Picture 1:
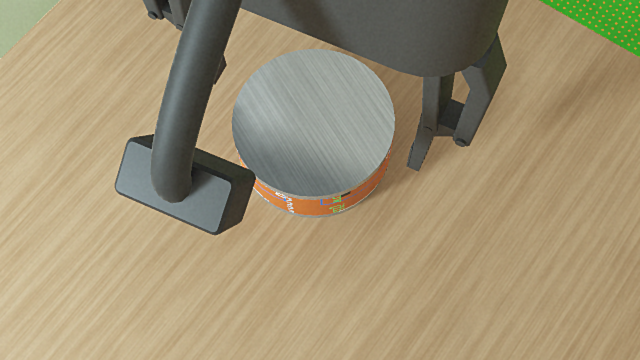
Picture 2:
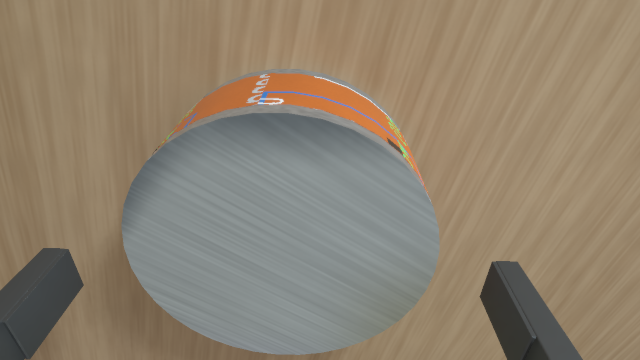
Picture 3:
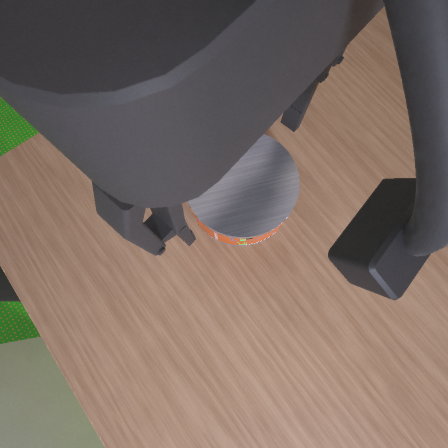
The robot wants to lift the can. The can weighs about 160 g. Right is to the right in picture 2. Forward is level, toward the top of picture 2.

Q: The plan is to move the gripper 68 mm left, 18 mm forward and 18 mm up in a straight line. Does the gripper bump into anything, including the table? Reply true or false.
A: false
